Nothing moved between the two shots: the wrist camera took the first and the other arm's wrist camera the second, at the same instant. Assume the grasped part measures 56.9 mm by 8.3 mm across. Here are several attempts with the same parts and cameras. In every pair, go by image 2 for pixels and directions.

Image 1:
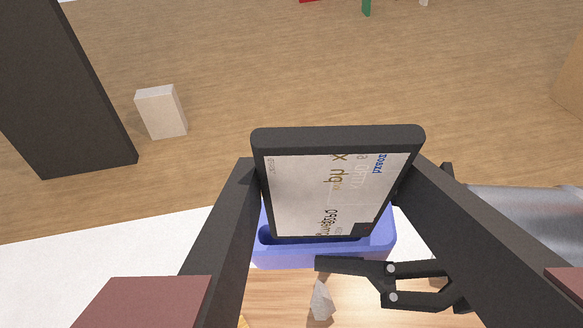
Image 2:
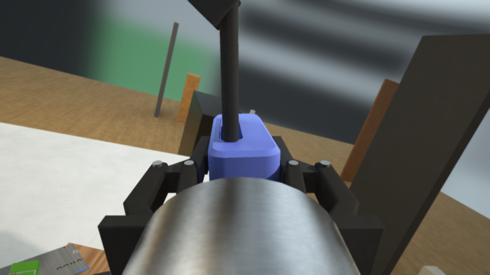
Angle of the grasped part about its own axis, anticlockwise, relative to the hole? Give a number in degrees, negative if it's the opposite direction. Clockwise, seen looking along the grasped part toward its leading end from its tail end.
0
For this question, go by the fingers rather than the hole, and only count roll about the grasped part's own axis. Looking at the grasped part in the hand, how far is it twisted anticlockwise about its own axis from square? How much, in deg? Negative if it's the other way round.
0
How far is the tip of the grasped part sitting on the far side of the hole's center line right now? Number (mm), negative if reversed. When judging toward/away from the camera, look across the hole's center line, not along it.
-6.4
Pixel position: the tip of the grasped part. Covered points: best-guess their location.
(229, 124)

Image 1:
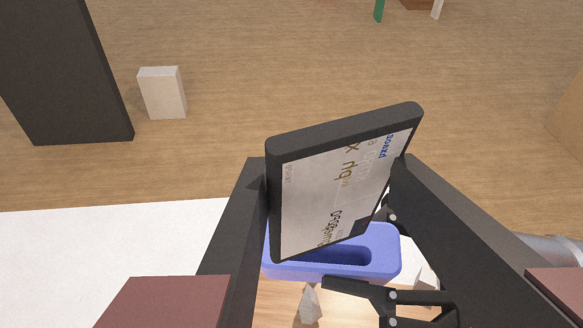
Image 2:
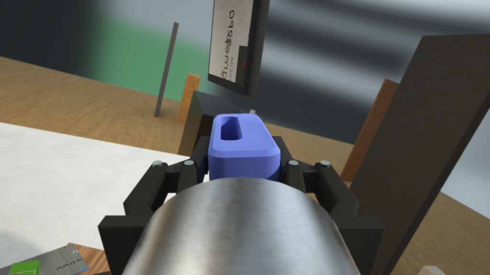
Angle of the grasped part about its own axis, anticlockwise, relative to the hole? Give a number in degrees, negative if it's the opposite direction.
25
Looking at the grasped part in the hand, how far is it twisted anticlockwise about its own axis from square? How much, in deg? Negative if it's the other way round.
19
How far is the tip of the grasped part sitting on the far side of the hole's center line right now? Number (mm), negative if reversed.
3.1
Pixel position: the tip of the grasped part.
(228, 87)

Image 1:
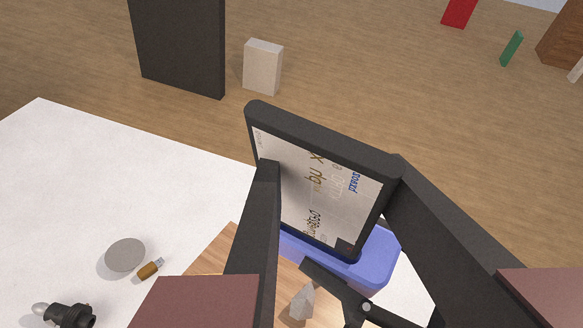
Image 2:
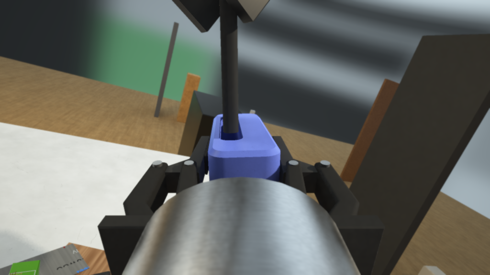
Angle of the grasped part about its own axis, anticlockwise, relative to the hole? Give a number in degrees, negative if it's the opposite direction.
0
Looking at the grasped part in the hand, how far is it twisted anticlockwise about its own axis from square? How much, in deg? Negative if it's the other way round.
-29
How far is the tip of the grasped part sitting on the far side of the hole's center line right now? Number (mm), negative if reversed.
-0.4
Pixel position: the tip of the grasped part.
(229, 121)

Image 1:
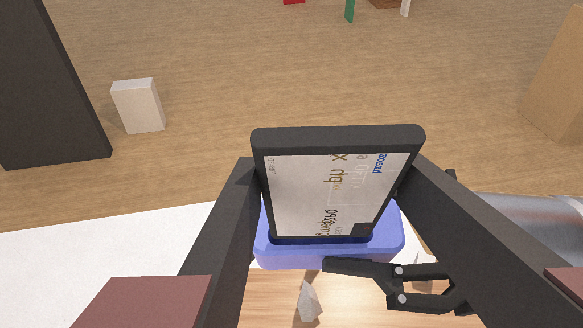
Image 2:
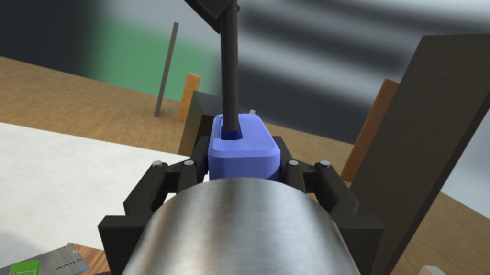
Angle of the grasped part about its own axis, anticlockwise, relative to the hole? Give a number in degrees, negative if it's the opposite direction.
0
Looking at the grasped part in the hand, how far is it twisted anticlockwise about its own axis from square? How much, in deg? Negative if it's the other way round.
0
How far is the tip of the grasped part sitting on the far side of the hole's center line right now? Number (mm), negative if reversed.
0.0
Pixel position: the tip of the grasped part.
(229, 119)

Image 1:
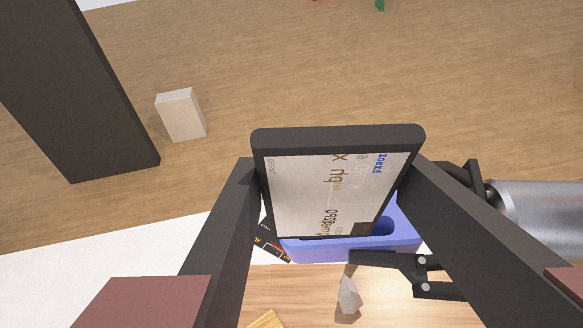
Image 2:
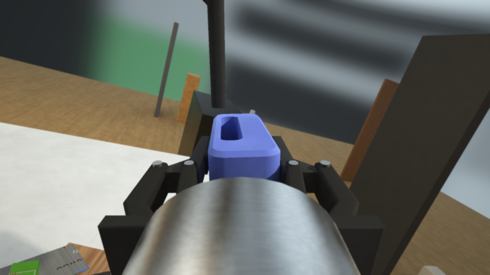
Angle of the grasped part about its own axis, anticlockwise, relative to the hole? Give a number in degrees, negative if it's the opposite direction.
1
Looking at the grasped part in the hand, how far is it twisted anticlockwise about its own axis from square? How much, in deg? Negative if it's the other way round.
1
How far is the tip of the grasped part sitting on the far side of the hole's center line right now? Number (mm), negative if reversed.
13.4
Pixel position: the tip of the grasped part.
(219, 95)
